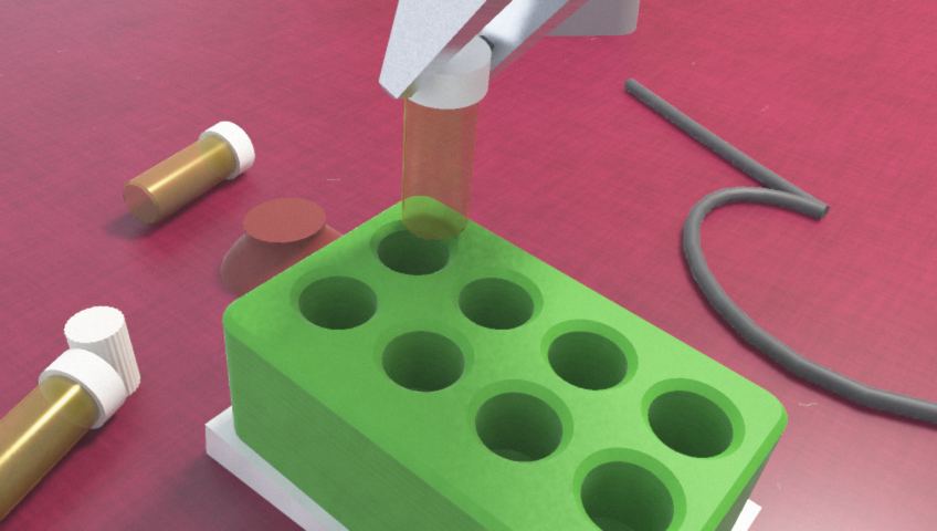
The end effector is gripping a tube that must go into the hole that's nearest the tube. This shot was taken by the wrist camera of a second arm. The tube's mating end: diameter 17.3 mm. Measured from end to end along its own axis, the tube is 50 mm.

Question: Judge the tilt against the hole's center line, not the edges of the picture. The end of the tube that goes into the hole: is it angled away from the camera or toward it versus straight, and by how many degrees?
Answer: Away from the camera, 3°
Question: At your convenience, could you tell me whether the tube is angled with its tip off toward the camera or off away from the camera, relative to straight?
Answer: Away
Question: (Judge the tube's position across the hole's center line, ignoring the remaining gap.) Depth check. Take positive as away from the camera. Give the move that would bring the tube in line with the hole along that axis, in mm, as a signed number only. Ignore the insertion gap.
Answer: -7.5
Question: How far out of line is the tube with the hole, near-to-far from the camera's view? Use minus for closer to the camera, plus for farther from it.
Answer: +7.5 mm
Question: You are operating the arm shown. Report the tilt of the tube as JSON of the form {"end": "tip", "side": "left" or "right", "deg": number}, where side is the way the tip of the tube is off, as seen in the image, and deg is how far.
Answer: {"end": "tip", "side": "right", "deg": 2}
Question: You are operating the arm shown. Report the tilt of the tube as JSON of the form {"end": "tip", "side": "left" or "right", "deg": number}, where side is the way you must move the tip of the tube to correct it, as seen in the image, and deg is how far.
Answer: {"end": "tip", "side": "left", "deg": 2}
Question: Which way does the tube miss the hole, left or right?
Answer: right
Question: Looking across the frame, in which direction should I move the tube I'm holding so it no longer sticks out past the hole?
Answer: To the left.
